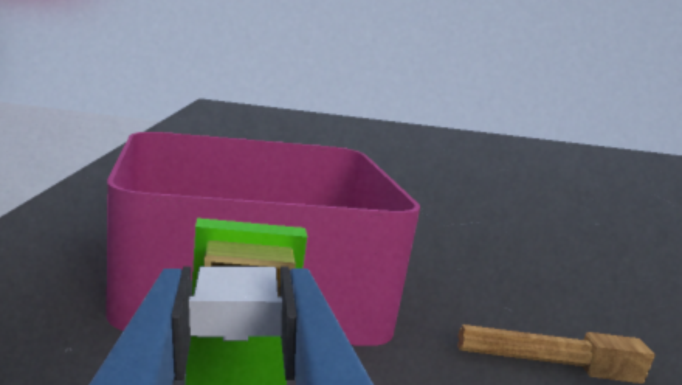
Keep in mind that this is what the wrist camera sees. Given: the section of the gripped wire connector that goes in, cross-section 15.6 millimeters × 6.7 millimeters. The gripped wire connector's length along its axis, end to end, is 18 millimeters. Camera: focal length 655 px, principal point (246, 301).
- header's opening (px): (248, 281)
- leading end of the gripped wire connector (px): (238, 281)
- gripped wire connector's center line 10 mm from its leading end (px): (236, 301)
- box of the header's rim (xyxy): [208, 261, 288, 300]
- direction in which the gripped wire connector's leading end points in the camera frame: [0.01, -0.42, 0.91]

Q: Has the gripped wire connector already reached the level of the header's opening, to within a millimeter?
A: yes
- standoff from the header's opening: 0.3 mm
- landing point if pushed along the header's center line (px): (238, 280)
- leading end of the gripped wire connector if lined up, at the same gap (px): (248, 281)

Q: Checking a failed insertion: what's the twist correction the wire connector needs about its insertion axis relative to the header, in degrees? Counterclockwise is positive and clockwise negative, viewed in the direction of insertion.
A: -5°

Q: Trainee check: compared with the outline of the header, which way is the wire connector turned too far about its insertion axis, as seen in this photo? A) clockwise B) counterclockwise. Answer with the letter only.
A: B

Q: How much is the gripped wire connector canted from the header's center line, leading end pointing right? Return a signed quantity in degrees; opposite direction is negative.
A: 1

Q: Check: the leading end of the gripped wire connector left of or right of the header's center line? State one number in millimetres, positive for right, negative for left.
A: -2.2

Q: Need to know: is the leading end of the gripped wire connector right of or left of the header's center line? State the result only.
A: left

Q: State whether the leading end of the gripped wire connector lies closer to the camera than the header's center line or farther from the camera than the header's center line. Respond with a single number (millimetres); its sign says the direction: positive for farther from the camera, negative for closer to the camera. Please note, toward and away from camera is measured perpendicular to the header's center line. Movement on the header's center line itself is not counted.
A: -0.1

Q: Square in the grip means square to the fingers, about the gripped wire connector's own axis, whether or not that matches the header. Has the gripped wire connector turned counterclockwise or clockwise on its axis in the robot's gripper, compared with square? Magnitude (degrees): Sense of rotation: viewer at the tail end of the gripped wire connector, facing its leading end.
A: 0°
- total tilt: 1°
